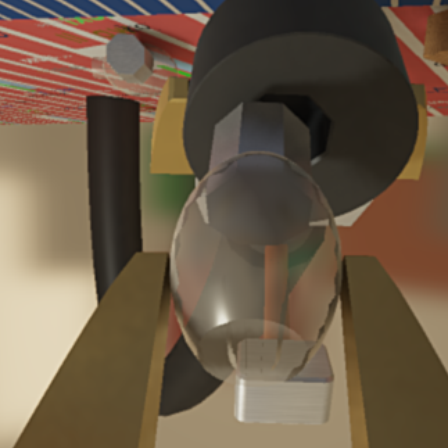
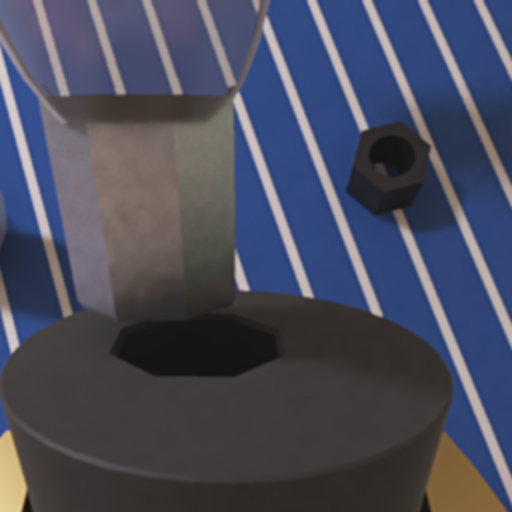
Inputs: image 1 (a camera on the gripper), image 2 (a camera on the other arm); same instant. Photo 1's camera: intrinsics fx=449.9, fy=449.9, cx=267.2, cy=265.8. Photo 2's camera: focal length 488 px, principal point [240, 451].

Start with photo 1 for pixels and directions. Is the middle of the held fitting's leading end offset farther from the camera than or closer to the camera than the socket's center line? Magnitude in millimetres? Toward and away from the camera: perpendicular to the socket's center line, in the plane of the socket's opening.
4.6 mm closer

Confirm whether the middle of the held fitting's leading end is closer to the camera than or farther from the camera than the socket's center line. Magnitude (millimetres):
4.6 mm closer

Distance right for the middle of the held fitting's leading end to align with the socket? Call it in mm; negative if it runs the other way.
6.7

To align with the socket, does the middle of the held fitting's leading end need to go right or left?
Right

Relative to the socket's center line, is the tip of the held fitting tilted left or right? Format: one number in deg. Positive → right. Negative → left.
1

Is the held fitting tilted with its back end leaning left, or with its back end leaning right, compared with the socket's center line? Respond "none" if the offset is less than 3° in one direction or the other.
none
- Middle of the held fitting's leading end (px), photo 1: [262, 139]
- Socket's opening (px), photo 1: [283, 137]
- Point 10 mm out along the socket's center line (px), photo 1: [284, 158]
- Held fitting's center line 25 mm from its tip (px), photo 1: [259, 201]
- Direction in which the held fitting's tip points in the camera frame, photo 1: [0.02, -0.82, 0.58]
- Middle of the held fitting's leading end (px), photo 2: [161, 296]
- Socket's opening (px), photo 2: [199, 340]
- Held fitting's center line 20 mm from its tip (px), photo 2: [148, 170]
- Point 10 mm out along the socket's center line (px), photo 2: [197, 284]
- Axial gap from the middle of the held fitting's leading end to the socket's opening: 6.6 mm
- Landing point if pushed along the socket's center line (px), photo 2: [163, 332]
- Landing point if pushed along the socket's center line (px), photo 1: [262, 125]

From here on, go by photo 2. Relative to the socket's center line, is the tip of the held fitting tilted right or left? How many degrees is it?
1° right

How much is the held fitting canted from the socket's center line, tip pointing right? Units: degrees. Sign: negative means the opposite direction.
1
